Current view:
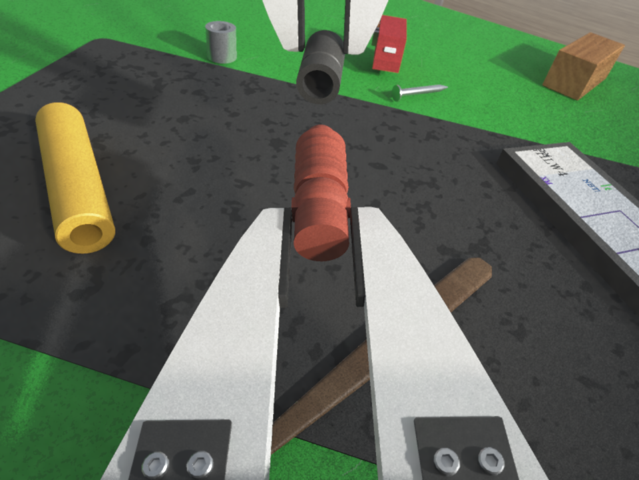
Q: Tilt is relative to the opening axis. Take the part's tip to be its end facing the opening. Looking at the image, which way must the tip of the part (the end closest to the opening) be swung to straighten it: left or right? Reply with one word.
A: right
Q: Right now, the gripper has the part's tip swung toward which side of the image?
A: Left
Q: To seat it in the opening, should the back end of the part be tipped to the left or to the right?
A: left
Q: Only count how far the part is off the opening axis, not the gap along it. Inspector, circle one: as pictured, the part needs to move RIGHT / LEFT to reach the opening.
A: Left
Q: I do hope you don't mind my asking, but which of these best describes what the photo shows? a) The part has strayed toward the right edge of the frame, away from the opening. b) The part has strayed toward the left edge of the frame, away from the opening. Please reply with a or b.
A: a
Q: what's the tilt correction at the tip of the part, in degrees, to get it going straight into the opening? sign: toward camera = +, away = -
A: +1.9°
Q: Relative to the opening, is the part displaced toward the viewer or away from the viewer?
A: Away from the viewer
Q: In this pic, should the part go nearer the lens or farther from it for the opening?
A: Nearer
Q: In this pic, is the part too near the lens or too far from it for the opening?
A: Too far
